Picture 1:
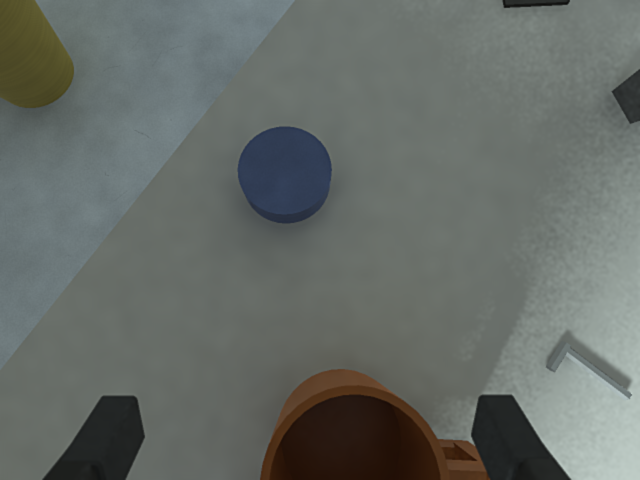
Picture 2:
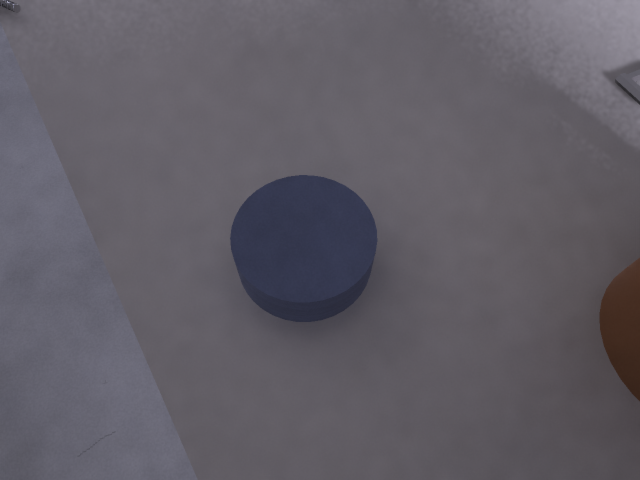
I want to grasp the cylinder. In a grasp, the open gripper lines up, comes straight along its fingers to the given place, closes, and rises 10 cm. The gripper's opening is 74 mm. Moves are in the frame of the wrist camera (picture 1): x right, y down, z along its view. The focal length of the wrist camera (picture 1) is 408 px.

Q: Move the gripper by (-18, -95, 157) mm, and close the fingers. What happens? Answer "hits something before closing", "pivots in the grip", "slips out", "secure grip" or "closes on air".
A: secure grip
